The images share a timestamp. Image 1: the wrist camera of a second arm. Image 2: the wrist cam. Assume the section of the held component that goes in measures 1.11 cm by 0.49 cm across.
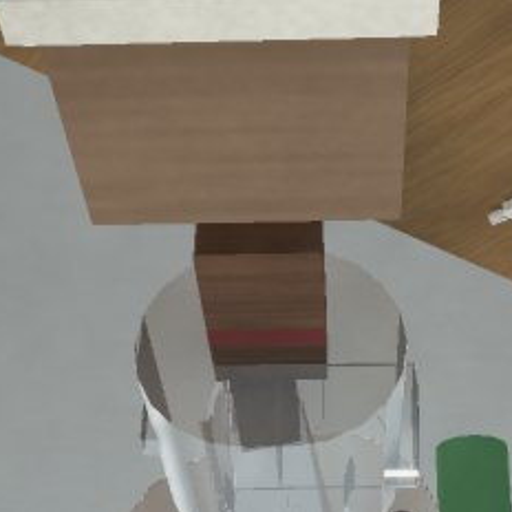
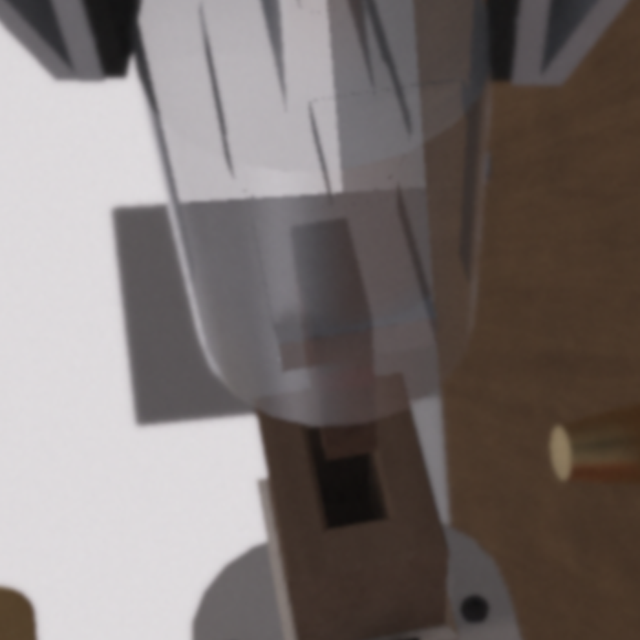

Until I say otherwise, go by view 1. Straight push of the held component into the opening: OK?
Yes. It's lined up and straight, so slide it straight in.

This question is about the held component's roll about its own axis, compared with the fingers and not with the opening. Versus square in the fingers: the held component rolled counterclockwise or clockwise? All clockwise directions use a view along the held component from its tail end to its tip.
counterclockwise
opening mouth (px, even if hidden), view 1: [249, 141]
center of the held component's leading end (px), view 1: [258, 232]
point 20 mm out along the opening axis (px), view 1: [265, 290]
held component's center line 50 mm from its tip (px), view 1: [286, 489]
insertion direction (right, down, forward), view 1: [-0.03, -0.52, -0.85]
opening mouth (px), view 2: [347, 469]
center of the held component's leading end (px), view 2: [341, 410]
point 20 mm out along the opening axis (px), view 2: [337, 355]
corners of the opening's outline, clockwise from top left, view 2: [306, 426], [365, 415], [389, 515], [327, 527]
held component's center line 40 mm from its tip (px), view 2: [314, 83]
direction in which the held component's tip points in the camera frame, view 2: [0.01, 0.51, 0.86]
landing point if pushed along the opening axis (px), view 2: [346, 470]
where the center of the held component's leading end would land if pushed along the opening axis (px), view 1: [248, 142]
